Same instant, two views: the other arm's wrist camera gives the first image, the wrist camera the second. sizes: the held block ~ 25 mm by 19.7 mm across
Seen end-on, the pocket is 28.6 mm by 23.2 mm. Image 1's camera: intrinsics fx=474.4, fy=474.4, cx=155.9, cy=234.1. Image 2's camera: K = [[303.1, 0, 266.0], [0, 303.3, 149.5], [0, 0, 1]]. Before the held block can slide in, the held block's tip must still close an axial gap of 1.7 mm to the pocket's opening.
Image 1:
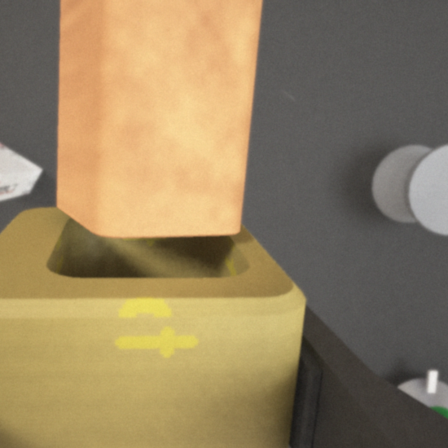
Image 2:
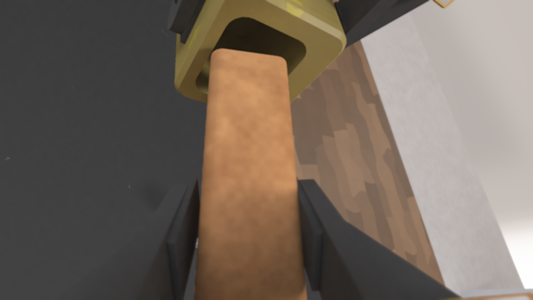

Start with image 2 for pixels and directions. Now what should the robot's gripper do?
Tilt the held block's back end 5° to the right and 2° toward the viewer, pivoting on its tip. Twist it 20° clockwise, as seen from its back end. Shift the held block 2 mm to the right and 4 mm toward the viewer. Then push it straight in.
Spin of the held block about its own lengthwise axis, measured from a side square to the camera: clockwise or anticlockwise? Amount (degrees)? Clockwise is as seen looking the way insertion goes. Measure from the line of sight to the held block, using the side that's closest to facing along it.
9° clockwise
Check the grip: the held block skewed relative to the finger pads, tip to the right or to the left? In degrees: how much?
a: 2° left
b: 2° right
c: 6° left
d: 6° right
b
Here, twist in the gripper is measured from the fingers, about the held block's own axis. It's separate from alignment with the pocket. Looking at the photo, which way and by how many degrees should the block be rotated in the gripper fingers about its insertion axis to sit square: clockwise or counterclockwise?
counterclockwise, 10°
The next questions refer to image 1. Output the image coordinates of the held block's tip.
(140, 218)
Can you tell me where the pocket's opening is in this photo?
(146, 238)
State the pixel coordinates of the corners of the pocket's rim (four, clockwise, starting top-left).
(70, 213), (213, 213), (259, 277), (39, 278)
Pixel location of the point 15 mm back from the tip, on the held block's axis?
(146, 109)
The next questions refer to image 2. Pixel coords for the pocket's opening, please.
(249, 69)
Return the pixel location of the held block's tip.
(243, 84)
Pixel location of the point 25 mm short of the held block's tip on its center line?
(243, 163)
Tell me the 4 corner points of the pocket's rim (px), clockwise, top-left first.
(235, 10), (313, 47), (258, 109), (190, 88)
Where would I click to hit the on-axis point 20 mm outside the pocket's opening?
(256, 128)
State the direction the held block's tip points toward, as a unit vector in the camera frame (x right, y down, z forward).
[-0.03, -0.88, 0.47]
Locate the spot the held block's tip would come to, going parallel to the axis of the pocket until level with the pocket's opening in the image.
(243, 79)
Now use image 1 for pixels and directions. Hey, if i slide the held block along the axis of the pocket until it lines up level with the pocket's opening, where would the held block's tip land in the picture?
(140, 229)
